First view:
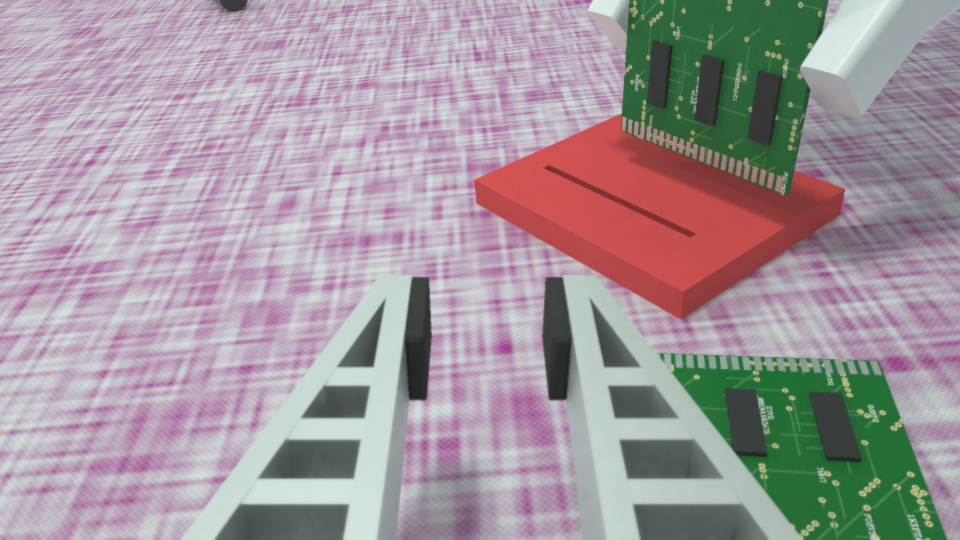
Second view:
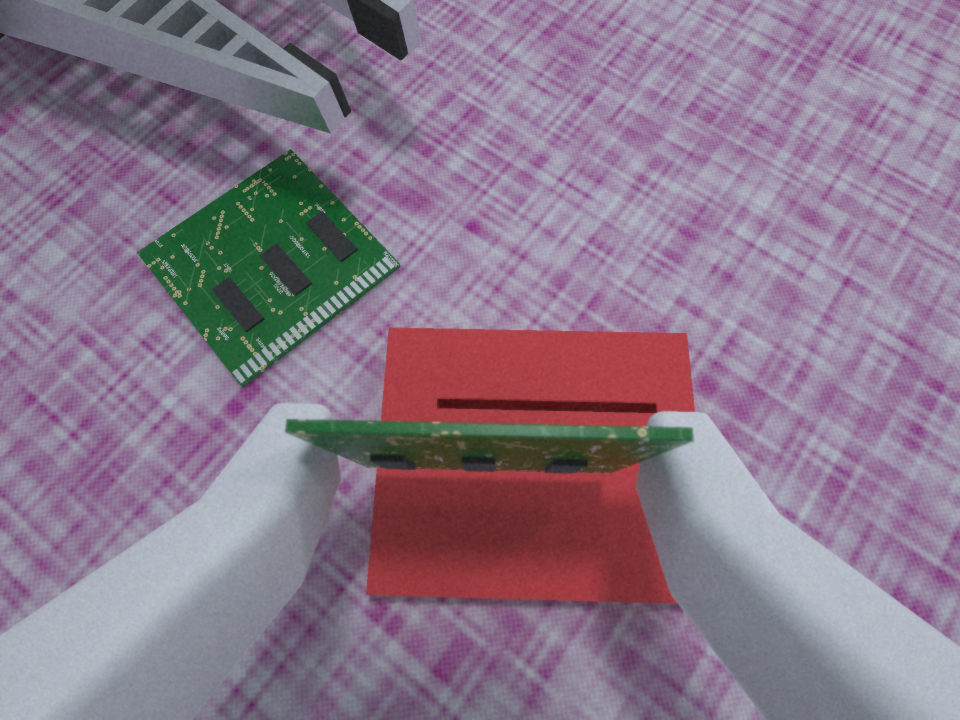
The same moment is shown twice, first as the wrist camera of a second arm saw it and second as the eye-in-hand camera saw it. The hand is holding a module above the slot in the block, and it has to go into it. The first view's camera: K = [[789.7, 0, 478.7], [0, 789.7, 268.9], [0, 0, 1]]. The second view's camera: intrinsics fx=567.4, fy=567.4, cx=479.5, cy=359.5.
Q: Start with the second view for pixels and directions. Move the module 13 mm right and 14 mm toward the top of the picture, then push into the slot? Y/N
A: No. Tilt the module's upper end 4° toward the top of the picture, pivoting on its lower end. Then make that move, and push it straight in.
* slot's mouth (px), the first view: x=613, y=197
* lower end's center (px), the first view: x=697, y=159
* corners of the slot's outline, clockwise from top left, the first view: x=543, y=167, x=549, y=164, x=696, y=232, x=690, y=236
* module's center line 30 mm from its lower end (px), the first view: x=714, y=29
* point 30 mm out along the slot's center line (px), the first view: x=615, y=77
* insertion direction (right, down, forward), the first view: [0.09, 0.82, 0.57]
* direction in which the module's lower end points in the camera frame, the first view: [0.03, 0.84, 0.54]
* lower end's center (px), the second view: x=488, y=466
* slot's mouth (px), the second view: x=546, y=405
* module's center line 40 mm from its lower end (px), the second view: x=487, y=437
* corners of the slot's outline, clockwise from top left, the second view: x=437, y=398, x=656, y=403, x=657, y=412, x=436, y=408
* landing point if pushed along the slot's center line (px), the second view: x=488, y=472
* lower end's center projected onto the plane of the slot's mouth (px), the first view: x=695, y=192
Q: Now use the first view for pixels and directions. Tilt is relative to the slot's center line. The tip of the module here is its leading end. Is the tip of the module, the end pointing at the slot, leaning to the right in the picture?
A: No
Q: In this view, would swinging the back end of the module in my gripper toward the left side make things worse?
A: No
